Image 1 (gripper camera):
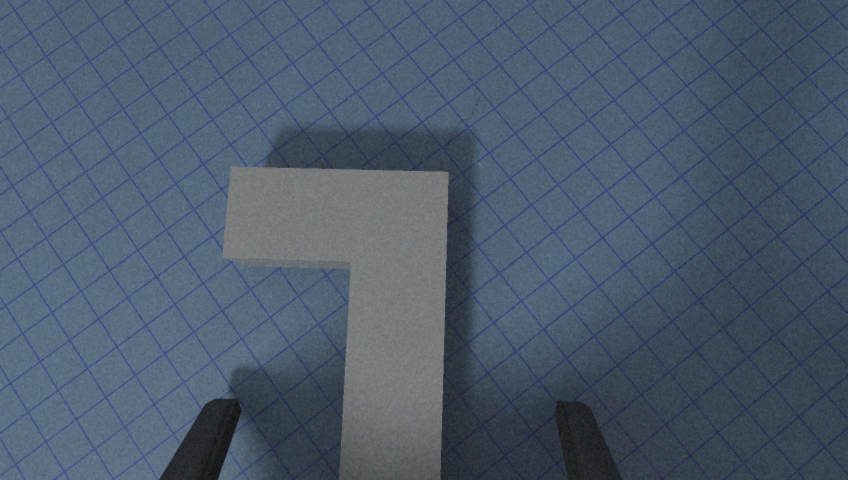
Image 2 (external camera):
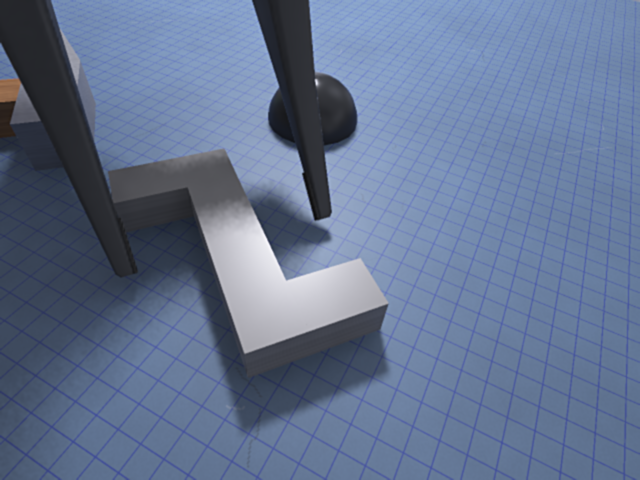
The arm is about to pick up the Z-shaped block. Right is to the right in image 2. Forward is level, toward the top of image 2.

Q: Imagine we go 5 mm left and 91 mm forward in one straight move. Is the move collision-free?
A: No
